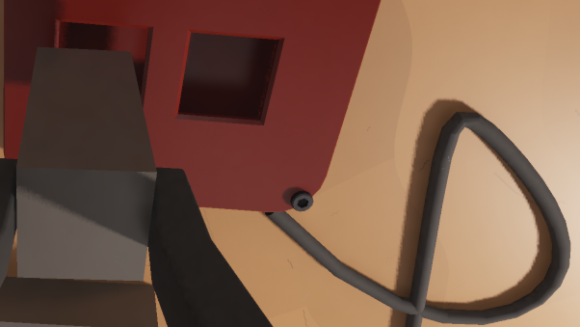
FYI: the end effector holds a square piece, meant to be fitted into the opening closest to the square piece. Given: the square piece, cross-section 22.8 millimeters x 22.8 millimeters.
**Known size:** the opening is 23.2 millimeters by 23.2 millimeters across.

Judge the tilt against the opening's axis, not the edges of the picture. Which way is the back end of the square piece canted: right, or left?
It's canted right.
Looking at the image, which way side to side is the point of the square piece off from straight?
Left
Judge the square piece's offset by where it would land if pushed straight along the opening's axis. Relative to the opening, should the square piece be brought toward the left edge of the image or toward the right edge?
It should be brought toward the right edge.
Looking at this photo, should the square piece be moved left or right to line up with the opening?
It should be moved right.
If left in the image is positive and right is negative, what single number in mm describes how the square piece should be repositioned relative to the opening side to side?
-4.5 mm
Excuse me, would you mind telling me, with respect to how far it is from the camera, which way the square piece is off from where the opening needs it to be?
Too far from the camera
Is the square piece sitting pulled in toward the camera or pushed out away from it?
Pushed out away from the camera, 2.7 mm.
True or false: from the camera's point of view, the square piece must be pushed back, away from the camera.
False
